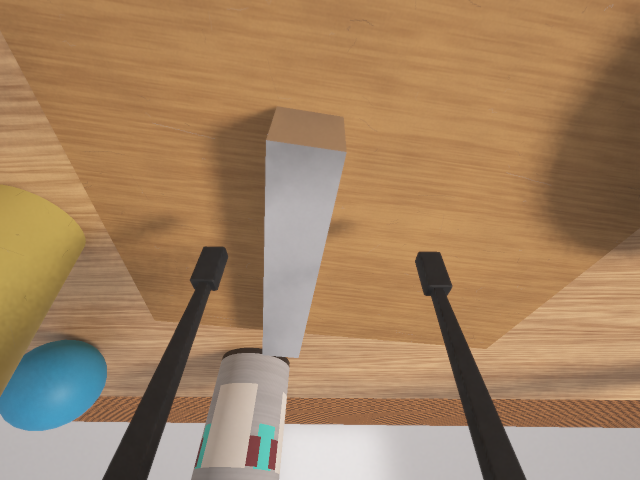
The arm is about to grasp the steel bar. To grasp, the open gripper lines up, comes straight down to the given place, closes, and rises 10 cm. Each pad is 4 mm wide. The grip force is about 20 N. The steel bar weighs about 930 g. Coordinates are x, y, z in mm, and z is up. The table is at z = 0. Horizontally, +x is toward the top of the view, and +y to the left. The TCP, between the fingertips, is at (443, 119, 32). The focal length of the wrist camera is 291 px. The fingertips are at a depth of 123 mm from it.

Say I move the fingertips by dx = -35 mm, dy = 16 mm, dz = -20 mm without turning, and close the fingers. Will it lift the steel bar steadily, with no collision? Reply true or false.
true

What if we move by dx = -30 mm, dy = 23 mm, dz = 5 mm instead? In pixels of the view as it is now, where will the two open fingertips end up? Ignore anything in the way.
(191, 299) and (355, 303)

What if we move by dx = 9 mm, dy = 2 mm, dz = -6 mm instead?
(221, 227) and (413, 232)

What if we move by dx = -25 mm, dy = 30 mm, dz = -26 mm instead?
(194, 245) and (339, 248)

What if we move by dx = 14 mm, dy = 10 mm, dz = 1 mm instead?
(192, 229) and (398, 234)
